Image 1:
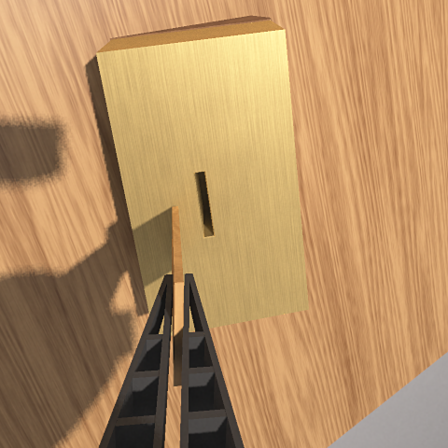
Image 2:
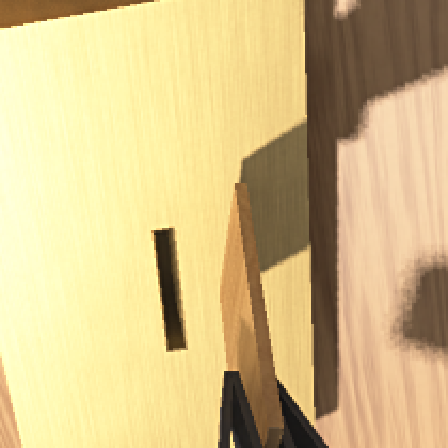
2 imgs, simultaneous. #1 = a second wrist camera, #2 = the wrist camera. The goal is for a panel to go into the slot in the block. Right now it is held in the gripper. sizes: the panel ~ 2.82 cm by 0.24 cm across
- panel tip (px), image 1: (174, 240)
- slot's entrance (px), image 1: (204, 205)
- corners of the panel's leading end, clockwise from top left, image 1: (172, 206), (178, 206), (177, 273), (171, 274)
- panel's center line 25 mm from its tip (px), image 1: (175, 267)
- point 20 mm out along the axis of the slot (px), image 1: (205, 232)
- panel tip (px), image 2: (232, 240)
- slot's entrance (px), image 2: (170, 292)
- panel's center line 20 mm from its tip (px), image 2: (240, 303)
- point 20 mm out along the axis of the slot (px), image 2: (180, 338)
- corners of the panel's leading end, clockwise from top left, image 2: (234, 182), (246, 183), (230, 291), (219, 291)
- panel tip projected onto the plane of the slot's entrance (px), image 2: (229, 233)
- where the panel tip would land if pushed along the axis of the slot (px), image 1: (175, 235)
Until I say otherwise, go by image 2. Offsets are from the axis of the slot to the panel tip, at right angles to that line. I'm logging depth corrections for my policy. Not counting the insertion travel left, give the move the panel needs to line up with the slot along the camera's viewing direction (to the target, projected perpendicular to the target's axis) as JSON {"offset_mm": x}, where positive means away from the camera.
{"offset_mm": 10}
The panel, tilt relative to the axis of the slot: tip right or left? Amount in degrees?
6 degrees right
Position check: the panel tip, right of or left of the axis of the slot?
right
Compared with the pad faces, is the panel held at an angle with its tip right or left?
right
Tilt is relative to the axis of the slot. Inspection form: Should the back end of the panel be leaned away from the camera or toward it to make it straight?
The back end should be leaned 11° toward the camera.
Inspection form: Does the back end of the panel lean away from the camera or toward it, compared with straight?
The back end leans 11° away from the camera.
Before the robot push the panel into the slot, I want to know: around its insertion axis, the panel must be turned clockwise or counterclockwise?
Counterclockwise
